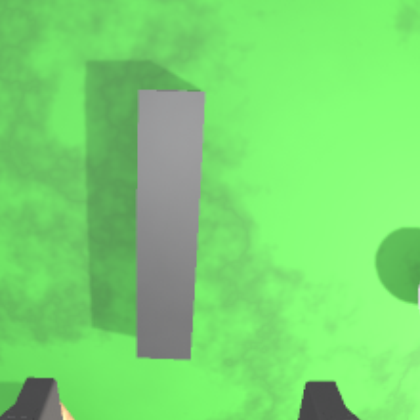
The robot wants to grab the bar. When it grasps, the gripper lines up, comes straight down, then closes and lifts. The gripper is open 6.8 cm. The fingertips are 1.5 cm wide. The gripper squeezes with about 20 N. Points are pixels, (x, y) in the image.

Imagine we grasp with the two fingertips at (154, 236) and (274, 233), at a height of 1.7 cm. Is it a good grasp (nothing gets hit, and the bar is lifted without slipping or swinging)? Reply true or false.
false
